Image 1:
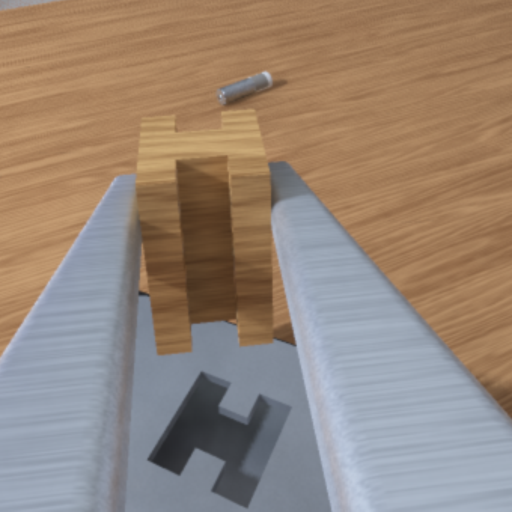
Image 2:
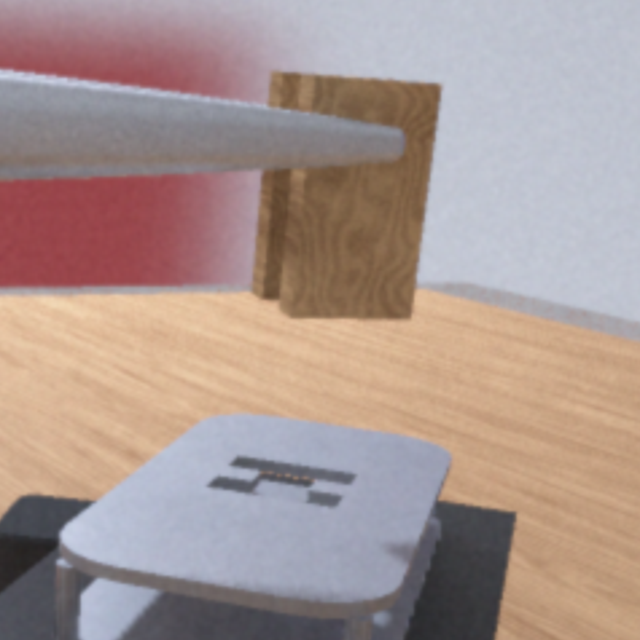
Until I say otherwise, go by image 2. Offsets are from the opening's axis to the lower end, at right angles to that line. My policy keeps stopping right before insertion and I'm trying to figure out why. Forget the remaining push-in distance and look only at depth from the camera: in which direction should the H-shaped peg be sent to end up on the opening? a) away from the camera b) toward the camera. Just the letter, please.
b
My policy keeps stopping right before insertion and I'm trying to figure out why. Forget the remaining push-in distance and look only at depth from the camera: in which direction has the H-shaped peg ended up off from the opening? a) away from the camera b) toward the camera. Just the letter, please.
a
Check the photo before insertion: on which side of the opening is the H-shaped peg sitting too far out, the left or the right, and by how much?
The right, 5.6 mm
